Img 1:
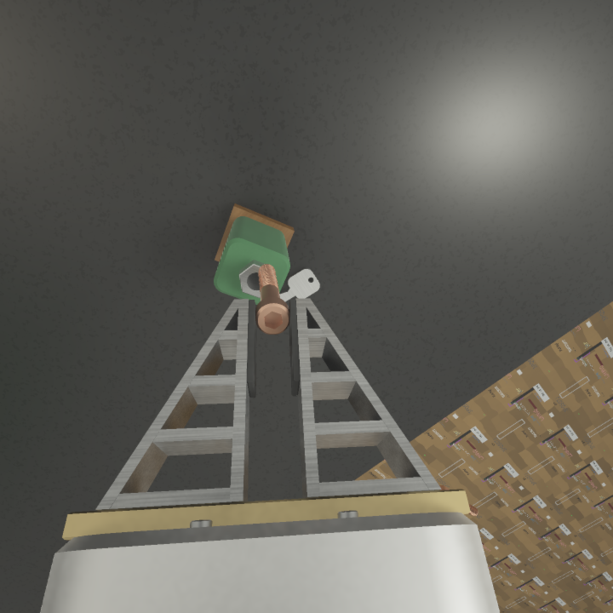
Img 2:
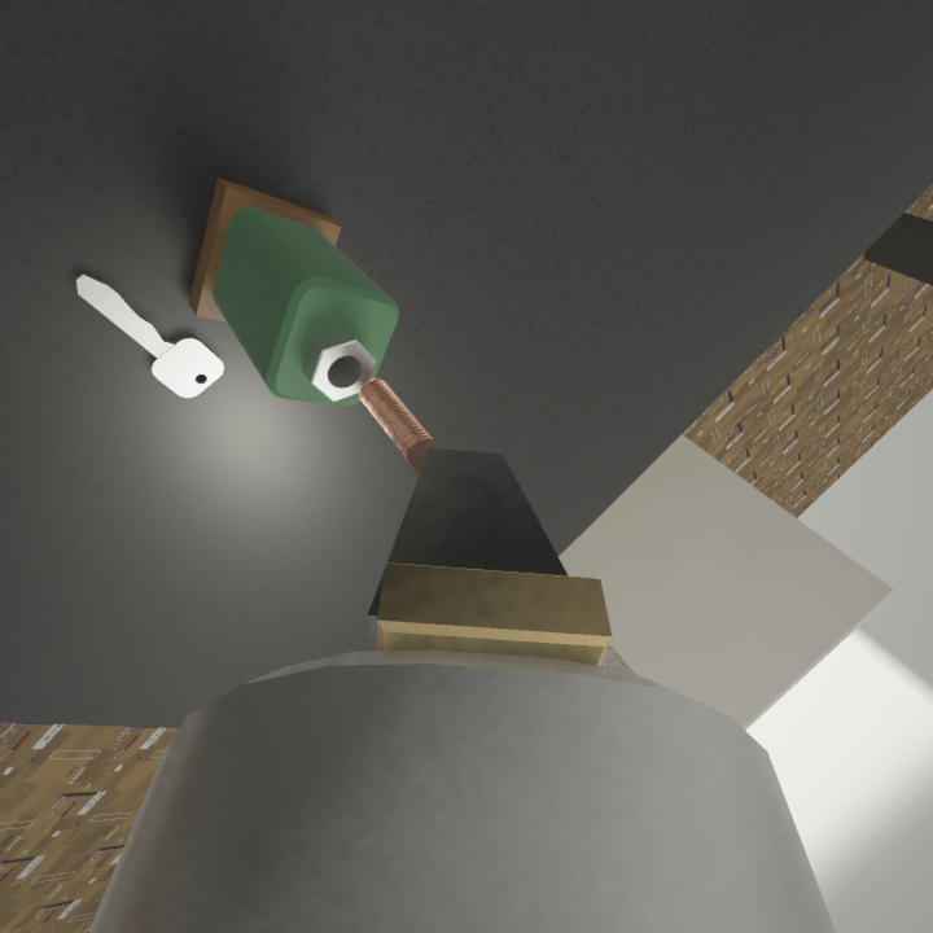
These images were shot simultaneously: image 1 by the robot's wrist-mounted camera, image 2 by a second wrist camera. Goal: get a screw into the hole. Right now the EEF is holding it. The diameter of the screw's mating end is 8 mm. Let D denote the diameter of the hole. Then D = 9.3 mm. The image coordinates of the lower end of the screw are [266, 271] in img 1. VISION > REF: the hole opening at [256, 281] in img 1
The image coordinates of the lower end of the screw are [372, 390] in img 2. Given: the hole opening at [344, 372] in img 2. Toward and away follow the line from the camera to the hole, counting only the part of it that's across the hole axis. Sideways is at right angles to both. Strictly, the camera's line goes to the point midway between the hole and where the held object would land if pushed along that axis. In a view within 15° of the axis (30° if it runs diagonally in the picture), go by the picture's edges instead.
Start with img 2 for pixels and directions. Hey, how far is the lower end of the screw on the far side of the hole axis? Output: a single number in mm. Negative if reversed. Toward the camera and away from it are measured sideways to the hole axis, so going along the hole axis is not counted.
+7.5
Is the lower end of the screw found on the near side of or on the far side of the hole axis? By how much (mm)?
Far side, 7.5 mm
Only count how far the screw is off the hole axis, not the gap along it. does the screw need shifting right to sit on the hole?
no
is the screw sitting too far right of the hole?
yes
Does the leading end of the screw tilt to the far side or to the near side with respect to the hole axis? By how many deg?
Near side, 1.7°
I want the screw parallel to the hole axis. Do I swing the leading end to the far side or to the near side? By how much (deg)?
Far side, 1.7°
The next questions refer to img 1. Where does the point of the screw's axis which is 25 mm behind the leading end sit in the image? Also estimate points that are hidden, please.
[269, 291]
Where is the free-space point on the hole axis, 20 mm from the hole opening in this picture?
[255, 297]
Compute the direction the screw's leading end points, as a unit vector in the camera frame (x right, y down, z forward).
[-0.14, -0.41, 0.90]
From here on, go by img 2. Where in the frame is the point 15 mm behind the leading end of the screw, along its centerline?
[398, 423]
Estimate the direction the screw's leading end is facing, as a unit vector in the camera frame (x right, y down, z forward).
[-0.52, -0.61, 0.60]
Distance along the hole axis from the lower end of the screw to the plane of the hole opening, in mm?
3.2 mm
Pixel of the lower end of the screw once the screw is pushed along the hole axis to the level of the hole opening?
[367, 384]
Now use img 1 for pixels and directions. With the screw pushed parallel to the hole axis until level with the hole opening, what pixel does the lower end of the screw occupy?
[266, 269]
